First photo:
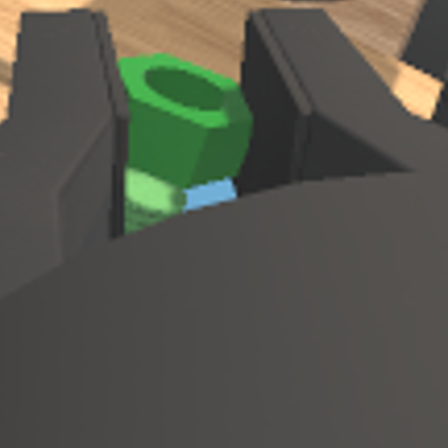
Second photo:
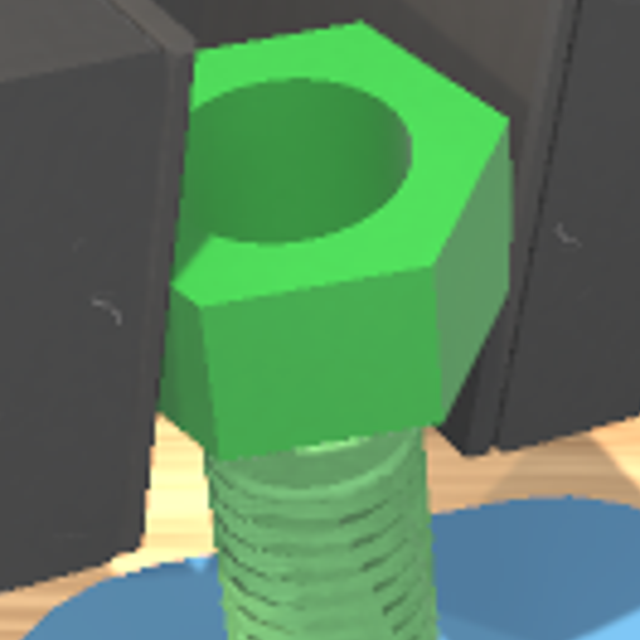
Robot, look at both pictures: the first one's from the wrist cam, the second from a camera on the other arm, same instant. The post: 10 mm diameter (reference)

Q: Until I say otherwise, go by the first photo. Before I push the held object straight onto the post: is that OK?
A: Yes. It's lined up and straight, so slide it straight on.
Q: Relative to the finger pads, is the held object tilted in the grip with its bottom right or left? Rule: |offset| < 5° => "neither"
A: left
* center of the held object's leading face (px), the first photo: [164, 149]
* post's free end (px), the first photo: [150, 186]
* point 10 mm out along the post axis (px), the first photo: [176, 117]
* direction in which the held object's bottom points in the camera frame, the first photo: [-0.24, 0.83, 0.51]
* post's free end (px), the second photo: [309, 416]
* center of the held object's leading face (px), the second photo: [300, 321]
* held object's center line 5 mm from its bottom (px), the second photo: [290, 228]
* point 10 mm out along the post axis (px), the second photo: [290, 235]
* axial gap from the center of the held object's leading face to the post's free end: 5.4 mm
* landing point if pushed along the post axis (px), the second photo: [310, 417]
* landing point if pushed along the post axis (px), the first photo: [150, 186]
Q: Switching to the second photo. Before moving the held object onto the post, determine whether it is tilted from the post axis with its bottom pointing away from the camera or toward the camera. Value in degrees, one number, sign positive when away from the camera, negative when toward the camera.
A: 0
